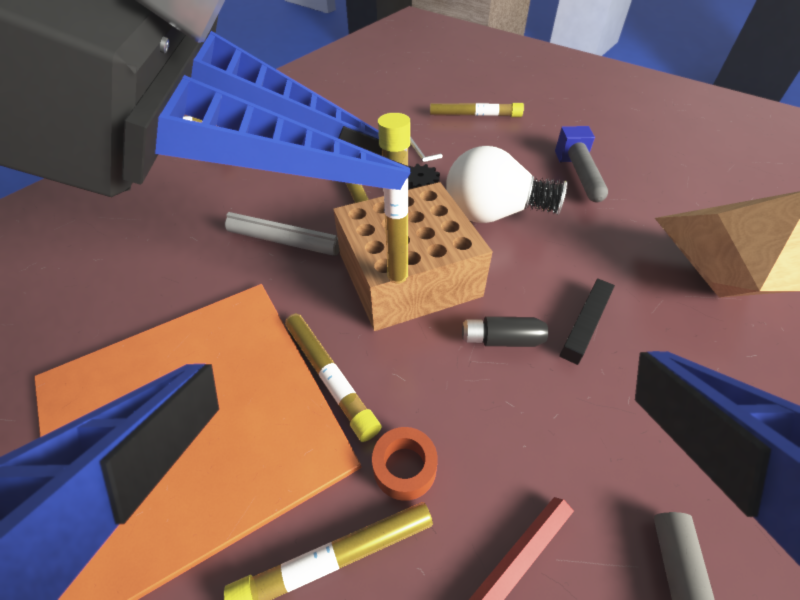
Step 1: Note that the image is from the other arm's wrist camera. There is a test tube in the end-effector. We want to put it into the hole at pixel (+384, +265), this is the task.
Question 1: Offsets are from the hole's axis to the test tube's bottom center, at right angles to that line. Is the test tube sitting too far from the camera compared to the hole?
No

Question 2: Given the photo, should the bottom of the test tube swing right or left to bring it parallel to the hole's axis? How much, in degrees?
0.1 degrees left

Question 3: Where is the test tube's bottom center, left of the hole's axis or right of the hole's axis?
right

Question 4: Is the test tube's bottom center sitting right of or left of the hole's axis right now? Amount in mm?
7.6 mm right

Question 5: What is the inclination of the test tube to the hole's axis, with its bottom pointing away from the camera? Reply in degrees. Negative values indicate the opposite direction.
-1.9

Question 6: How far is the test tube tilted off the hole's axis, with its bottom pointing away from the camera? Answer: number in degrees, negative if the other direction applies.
-1.9
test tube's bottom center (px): (397, 277)
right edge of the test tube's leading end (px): (406, 276)
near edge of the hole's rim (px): (384, 272)
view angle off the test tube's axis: 44.8 degrees
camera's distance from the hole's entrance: 27.8 cm
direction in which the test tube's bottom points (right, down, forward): [0.01, 0.67, 0.74]
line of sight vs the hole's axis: 44.4 degrees
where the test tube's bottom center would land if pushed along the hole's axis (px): (397, 282)
